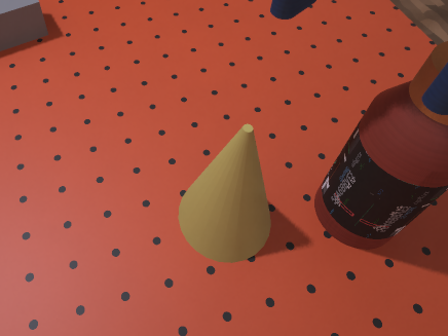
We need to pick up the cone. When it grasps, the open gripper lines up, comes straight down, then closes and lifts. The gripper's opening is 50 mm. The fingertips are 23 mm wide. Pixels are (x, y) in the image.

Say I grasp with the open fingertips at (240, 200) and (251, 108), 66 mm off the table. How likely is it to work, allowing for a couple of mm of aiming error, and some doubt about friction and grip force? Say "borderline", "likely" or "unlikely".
likely
